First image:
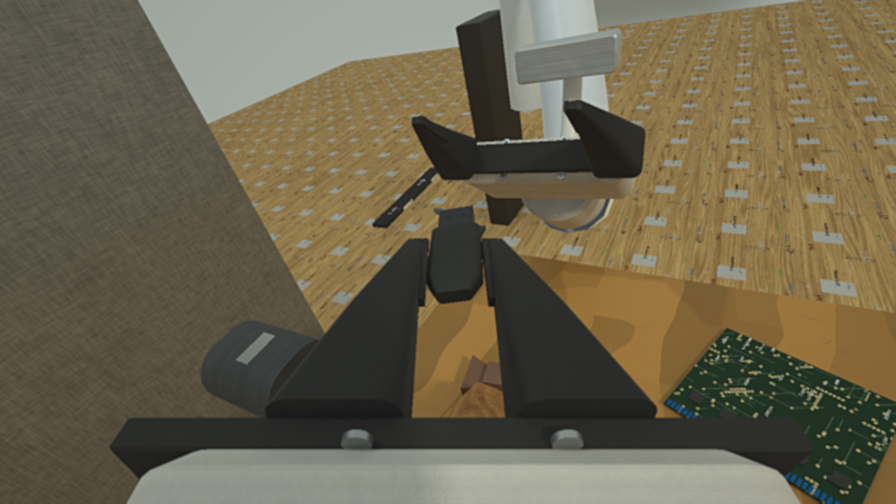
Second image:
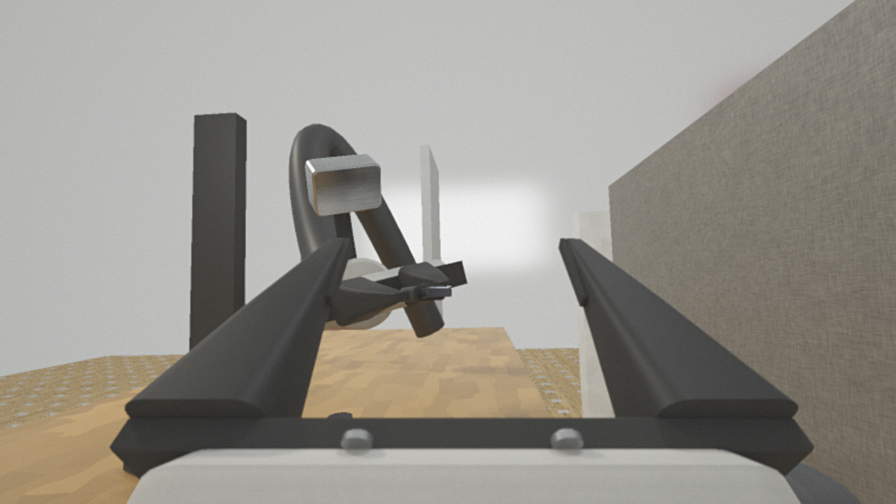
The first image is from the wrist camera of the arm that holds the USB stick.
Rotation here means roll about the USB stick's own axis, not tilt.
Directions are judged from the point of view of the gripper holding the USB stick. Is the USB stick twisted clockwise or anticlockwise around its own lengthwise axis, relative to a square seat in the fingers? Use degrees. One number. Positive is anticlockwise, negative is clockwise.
12
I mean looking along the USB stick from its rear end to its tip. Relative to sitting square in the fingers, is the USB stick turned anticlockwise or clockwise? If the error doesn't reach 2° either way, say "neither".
Anticlockwise
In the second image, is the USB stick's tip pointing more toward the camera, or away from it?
Toward
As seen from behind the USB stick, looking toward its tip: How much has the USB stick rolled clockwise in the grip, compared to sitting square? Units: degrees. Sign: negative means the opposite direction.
-12
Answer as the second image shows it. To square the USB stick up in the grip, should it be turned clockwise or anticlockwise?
Anticlockwise
